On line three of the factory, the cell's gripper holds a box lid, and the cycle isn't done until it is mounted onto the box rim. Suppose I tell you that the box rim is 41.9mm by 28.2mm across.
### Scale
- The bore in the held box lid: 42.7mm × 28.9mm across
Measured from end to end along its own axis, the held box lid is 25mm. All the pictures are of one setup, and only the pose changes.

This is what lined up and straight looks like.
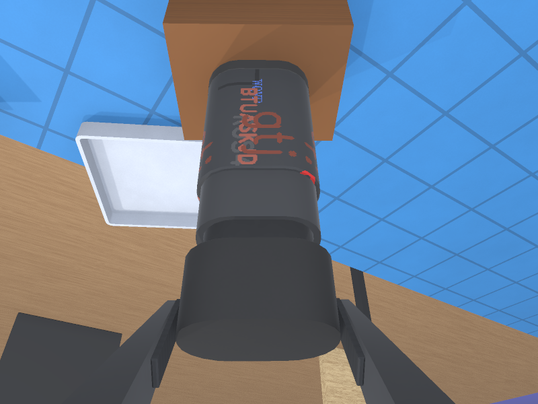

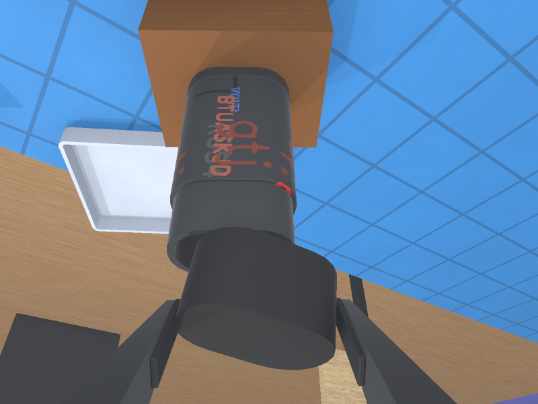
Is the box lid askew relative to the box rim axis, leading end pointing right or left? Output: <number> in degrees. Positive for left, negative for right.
-8.1
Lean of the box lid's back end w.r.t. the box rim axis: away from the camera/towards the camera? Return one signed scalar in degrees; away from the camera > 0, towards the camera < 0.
-2.4
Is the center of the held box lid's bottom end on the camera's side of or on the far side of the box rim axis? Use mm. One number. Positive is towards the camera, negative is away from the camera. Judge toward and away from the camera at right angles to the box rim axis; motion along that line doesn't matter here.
-0.3
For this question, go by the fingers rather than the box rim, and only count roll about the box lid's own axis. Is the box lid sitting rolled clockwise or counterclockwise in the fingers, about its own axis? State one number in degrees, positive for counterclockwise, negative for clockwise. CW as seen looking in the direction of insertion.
-24.5
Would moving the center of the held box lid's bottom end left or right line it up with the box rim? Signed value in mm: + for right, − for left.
-11.2
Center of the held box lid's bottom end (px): [265, 266]
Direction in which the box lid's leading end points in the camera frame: [0.12, -0.75, 0.65]

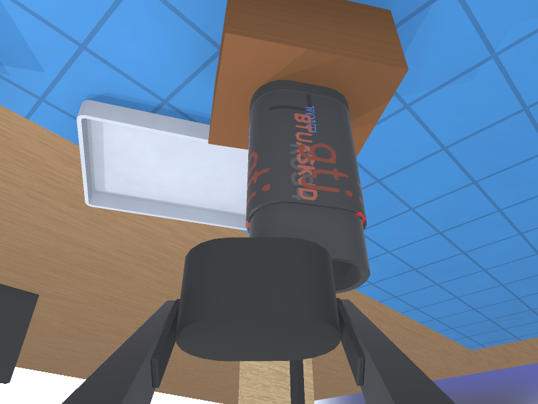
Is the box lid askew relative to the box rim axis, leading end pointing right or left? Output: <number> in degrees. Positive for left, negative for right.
0.9
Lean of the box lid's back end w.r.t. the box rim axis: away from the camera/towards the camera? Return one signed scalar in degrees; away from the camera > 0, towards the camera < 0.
-3.2
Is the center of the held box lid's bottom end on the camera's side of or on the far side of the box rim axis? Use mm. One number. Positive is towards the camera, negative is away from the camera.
11.0
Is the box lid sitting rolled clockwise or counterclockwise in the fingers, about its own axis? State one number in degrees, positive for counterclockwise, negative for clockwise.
0.0
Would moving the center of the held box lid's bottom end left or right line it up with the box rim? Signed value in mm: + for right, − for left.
16.7
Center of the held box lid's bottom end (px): [258, 265]
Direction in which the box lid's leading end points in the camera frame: [-0.01, -0.78, 0.62]

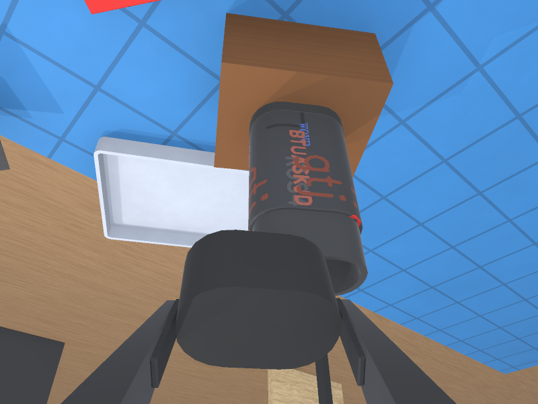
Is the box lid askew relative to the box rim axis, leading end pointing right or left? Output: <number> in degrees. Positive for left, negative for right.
3.7
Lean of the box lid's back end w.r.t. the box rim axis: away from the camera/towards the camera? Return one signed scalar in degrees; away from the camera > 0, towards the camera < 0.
-16.7
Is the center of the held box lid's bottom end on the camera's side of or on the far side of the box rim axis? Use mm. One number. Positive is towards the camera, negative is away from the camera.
13.8
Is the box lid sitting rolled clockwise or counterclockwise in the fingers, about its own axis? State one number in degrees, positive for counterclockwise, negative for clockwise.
-8.3
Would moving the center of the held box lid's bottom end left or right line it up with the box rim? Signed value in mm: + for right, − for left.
18.4
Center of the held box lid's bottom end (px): [255, 271]
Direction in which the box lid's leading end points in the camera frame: [-0.07, -0.54, 0.84]

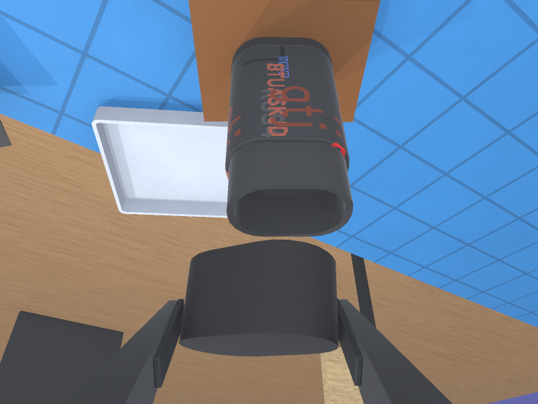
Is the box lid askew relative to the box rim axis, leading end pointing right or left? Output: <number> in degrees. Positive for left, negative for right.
-3.6
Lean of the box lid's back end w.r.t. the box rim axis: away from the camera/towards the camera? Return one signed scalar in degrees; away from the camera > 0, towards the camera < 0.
9.9
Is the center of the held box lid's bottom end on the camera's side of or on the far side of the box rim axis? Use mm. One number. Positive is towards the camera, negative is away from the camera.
-4.0
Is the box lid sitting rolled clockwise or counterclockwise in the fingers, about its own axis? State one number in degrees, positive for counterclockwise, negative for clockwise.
30.8
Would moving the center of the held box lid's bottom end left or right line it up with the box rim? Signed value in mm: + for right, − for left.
9.7
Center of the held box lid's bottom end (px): [261, 263]
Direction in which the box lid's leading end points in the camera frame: [0.04, -0.88, 0.48]

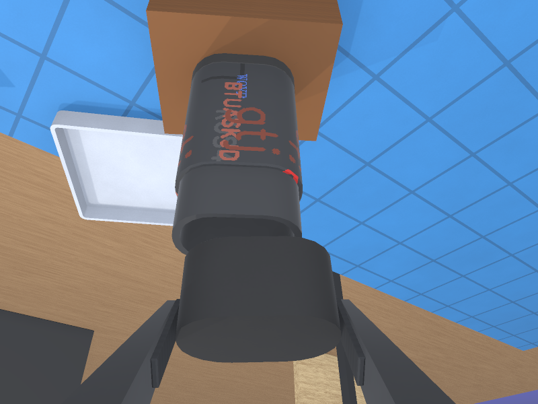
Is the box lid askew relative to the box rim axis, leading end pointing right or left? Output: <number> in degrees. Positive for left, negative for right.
0.7
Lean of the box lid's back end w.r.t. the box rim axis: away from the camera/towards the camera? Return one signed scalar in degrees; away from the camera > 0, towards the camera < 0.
-2.0
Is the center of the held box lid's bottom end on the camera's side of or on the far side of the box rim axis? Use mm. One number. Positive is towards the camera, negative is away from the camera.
-4.4
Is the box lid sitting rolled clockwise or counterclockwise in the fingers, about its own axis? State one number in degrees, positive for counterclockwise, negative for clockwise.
0.0
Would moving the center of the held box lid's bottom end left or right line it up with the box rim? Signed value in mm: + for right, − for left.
-6.7
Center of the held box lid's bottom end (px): [257, 265]
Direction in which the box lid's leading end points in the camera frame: [-0.03, -0.76, 0.65]

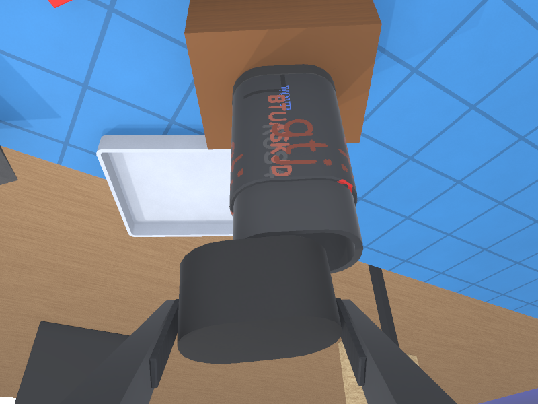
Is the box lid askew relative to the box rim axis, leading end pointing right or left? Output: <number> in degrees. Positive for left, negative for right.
3.3
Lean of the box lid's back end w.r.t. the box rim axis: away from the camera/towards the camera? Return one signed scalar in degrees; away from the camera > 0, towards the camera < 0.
0.7
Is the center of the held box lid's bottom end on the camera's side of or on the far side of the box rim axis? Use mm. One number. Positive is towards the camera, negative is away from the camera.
-0.9
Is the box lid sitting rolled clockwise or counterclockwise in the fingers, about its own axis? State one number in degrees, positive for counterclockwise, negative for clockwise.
2.4
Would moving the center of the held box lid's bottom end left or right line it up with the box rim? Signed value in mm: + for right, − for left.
14.1
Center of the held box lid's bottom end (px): [254, 265]
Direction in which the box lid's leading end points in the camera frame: [-0.09, -0.79, 0.61]

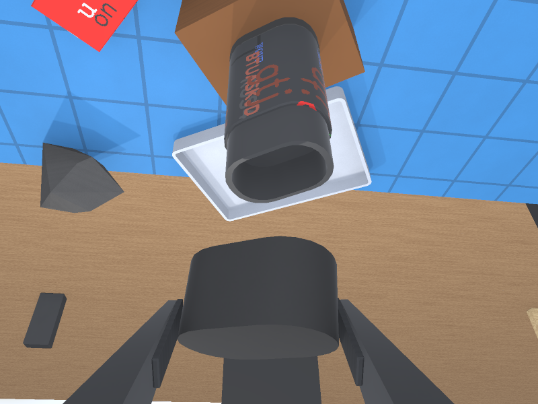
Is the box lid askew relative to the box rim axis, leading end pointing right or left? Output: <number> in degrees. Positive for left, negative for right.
-4.5
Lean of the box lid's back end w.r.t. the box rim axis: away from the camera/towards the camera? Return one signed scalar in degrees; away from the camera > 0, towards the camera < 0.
5.1
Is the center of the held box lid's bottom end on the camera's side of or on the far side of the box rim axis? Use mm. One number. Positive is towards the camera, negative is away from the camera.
1.8
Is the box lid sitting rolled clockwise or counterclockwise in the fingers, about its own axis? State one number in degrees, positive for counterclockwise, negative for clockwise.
26.4
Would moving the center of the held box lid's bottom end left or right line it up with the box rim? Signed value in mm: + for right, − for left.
6.4
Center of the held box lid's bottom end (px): [262, 264]
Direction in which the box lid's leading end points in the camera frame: [0.06, -0.83, 0.55]
